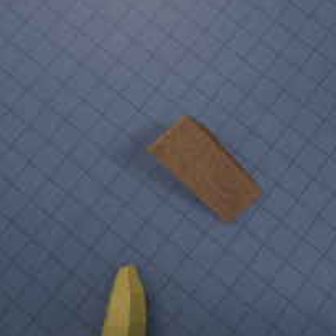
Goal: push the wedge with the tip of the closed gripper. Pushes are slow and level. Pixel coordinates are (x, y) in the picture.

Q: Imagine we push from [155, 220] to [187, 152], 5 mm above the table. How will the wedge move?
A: It slides, and turns clockwise by about 45° (seen from above).
